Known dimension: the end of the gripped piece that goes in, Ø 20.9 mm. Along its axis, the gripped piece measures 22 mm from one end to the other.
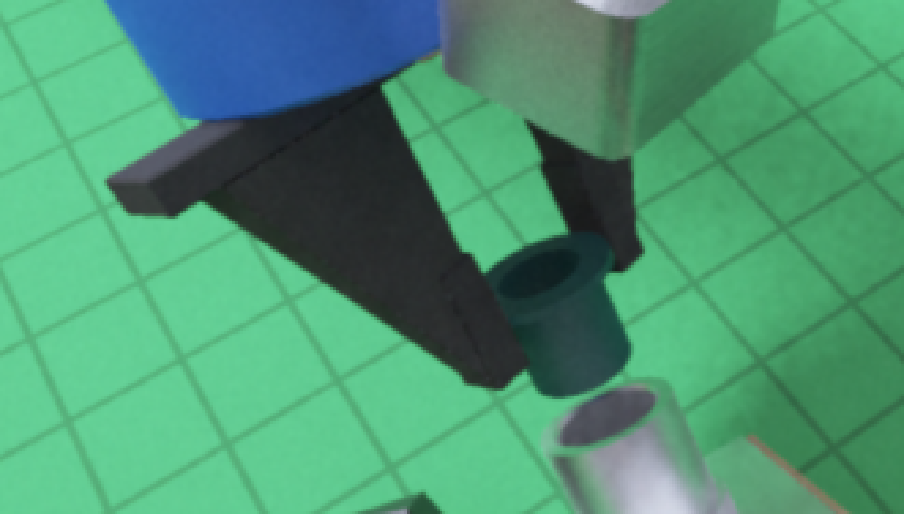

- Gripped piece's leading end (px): (582, 364)
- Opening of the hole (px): (605, 414)
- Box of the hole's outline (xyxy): [557, 386, 655, 444]
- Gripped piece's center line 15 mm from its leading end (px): (553, 303)
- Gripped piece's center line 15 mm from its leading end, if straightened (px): (551, 298)
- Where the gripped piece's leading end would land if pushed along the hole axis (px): (606, 413)

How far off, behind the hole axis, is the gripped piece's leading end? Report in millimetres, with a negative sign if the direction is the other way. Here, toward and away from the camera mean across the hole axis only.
0

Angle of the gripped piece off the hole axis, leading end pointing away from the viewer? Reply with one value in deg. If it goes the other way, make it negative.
10.9

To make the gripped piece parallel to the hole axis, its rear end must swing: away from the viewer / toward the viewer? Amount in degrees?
Away, 10.9 deg
